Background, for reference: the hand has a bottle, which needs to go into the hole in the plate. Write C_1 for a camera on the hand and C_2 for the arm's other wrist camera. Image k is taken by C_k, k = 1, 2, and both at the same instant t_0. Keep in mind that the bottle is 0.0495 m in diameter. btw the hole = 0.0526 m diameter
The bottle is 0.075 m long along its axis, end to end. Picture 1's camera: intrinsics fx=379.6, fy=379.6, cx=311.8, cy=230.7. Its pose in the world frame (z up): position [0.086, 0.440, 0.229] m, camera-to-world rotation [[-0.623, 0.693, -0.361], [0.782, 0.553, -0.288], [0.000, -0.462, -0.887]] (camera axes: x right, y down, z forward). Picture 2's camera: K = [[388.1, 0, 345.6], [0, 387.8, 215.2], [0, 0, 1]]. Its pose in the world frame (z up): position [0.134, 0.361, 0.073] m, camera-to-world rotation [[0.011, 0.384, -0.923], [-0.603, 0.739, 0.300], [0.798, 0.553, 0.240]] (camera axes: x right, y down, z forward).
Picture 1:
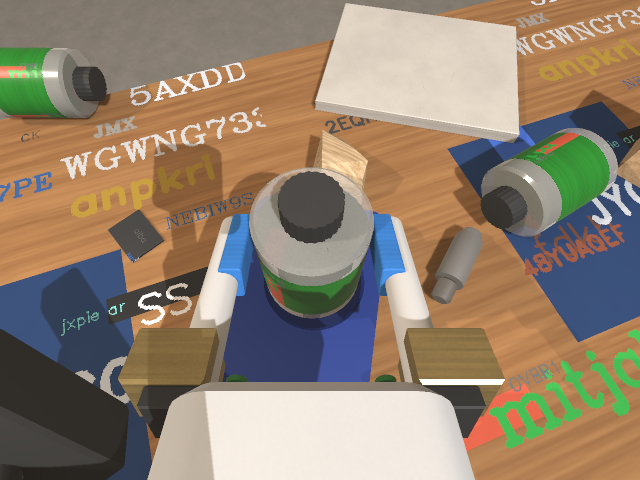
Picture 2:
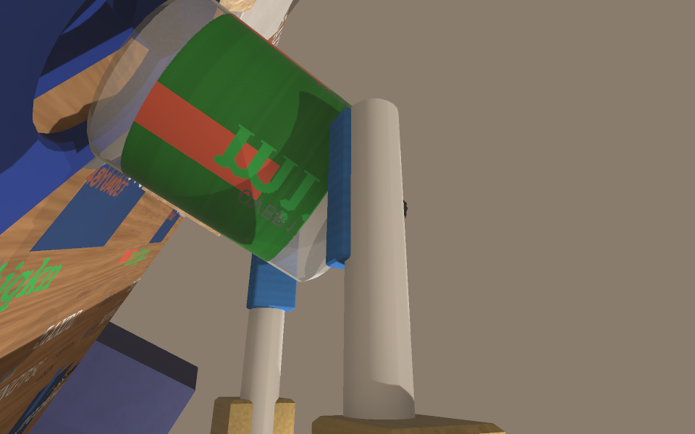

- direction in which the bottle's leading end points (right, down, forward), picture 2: [-0.80, -0.55, -0.24]
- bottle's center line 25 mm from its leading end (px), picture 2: (235, 133)
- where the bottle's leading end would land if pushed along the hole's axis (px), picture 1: (312, 278)
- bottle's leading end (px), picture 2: (151, 75)
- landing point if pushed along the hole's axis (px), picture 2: (124, 57)
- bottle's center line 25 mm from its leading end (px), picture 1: (312, 255)
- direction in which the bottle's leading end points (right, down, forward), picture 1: [0.01, 0.46, 0.89]
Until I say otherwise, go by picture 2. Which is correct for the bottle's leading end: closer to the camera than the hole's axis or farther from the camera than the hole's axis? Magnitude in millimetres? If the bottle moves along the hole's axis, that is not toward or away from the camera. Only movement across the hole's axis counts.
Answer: 0.4 mm closer
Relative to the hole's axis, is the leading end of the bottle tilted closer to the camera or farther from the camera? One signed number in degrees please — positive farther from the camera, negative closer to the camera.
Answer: 0
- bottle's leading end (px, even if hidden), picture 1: (312, 273)
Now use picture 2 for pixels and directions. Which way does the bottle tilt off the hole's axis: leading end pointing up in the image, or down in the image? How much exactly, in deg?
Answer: 0°
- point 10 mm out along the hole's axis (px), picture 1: (314, 273)
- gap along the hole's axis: 7.3 mm
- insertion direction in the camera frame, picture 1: [0.00, 0.46, 0.89]
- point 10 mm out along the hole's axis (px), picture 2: (158, 86)
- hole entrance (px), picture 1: (314, 279)
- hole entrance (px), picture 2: (122, 61)
